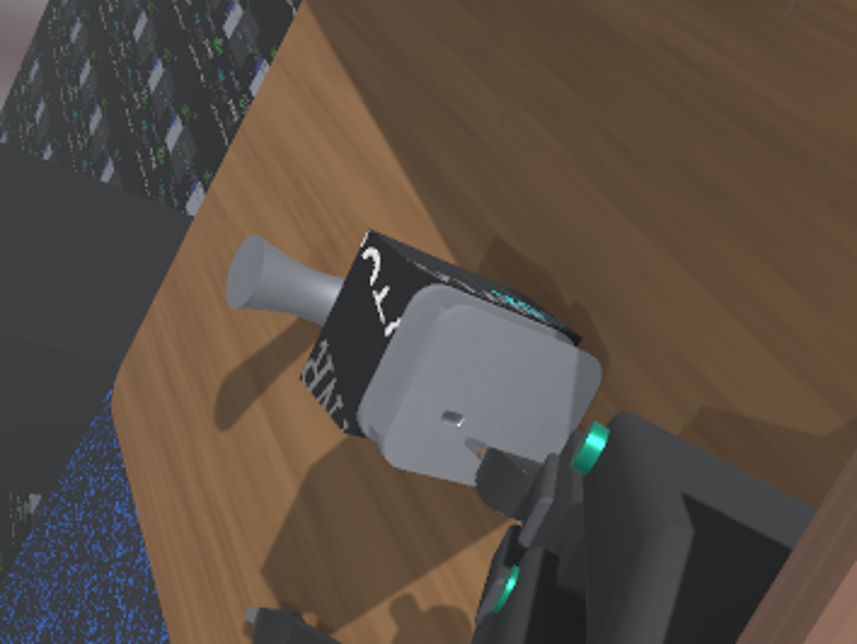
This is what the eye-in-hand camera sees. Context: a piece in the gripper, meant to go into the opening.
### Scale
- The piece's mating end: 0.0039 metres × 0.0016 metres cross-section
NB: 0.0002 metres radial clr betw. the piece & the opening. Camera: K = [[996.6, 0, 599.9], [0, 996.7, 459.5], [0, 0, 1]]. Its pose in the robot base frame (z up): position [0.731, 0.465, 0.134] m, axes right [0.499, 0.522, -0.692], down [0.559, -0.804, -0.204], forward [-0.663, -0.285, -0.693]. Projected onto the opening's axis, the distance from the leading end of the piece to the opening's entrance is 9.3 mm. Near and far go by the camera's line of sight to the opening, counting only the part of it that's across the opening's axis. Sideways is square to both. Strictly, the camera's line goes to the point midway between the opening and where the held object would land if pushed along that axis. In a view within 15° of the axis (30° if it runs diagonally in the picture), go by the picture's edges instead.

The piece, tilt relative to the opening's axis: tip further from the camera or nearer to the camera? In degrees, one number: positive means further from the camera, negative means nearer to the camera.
5.5

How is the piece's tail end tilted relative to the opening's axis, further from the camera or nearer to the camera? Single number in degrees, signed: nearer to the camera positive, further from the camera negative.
5.5

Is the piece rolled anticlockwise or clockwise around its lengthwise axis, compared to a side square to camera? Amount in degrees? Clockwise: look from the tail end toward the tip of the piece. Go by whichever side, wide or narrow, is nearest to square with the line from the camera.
Unclear from this view: probably between 15.0 degrees anticlockwise and 49.0 degrees anticlockwise. A closer look or another angle would help.

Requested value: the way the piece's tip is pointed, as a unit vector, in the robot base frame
[-0.98, -0.16, -0.08]

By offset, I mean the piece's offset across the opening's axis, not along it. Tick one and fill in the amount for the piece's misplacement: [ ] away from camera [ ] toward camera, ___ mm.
Toward camera, 1.1 mm

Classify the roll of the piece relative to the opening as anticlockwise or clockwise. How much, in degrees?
Hard to tell from this view: probably between 16.0 degrees clockwise and 18.0 degrees anticlockwise. A closer look or another angle would help.

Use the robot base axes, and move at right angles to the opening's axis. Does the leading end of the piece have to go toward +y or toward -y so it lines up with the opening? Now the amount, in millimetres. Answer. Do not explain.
0.0 mm

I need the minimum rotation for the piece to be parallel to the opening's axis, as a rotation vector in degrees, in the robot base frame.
[0, 4, -4]

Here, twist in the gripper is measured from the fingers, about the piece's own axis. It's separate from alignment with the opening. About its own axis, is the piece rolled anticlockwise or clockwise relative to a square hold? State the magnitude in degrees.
Unclear from this view: somewhere between 9.0 degrees clockwise and 25.0 degrees anticlockwise. I'd look again from closer, or from another side.

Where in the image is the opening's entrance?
[452, 418]

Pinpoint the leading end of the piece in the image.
[470, 440]

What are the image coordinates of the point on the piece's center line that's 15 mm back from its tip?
[509, 476]

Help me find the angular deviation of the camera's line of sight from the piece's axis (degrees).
35.0 degrees

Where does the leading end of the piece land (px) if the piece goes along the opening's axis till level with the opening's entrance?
[447, 416]

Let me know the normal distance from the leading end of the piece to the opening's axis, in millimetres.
1.2 mm
